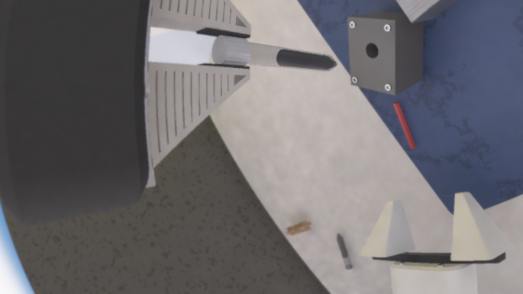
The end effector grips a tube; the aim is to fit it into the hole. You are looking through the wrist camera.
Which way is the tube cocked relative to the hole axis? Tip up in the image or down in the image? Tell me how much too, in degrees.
Down, 15.0 degrees
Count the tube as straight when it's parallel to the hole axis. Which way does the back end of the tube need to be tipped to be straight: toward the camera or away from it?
The back end needs to be tipped away from the camera.
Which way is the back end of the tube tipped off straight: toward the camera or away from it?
The back end is tipped toward the camera.
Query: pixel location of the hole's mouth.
[372, 50]
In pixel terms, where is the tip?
[335, 64]
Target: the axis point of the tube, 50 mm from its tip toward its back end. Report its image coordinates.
[279, 57]
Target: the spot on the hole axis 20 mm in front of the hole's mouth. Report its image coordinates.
[354, 56]
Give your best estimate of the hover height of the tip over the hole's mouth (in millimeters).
38 mm
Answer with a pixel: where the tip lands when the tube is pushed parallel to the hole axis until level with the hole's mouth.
[372, 51]
